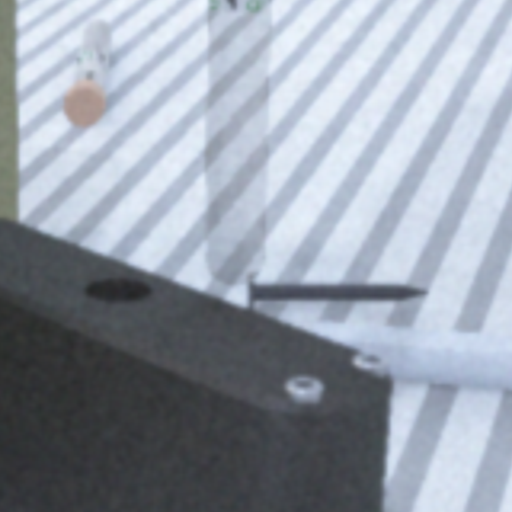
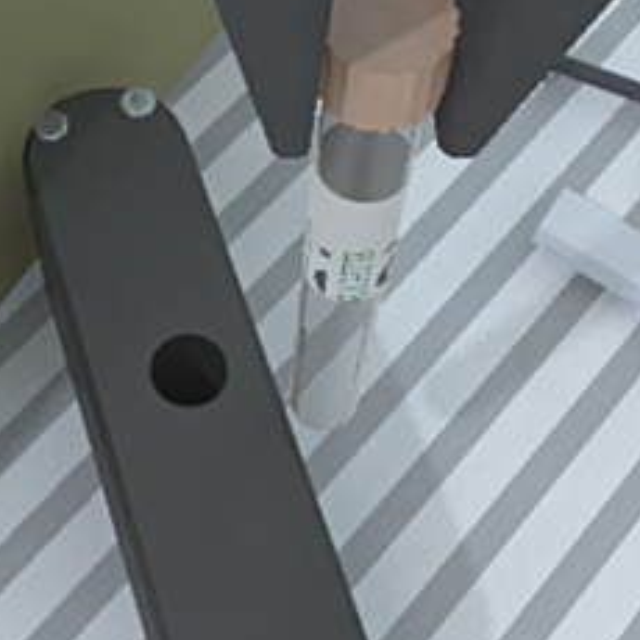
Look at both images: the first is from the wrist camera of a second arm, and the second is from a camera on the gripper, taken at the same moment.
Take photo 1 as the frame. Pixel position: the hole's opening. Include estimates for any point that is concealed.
(118, 290)

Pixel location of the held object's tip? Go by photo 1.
(234, 283)

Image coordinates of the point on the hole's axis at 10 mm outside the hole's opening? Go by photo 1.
(119, 227)

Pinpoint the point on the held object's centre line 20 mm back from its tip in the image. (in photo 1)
(236, 157)

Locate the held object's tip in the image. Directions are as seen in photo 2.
(321, 407)

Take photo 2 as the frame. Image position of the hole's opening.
(188, 370)

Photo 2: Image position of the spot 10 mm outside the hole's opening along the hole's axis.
(189, 340)

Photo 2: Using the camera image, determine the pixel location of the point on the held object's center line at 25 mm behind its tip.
(334, 330)

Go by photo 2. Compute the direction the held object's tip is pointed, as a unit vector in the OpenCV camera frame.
[0.03, 0.49, 0.87]

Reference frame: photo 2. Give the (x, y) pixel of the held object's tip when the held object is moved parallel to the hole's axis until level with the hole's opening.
(321, 407)

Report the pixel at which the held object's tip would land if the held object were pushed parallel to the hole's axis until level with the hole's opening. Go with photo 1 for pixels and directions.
(234, 284)

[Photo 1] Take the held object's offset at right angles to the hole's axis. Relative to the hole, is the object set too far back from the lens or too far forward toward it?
Too far back from the lens, 3.4 mm.

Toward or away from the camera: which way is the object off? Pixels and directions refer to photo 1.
Away from the camera

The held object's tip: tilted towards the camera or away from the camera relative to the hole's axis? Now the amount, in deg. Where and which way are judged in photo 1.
1° away

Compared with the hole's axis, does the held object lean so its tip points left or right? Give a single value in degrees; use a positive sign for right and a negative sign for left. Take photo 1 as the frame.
+1

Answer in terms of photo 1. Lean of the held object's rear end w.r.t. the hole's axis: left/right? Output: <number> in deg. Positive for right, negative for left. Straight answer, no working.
-1

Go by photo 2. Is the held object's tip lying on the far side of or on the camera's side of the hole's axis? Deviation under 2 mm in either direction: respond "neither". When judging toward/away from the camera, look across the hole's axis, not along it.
camera's side

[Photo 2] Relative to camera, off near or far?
Near
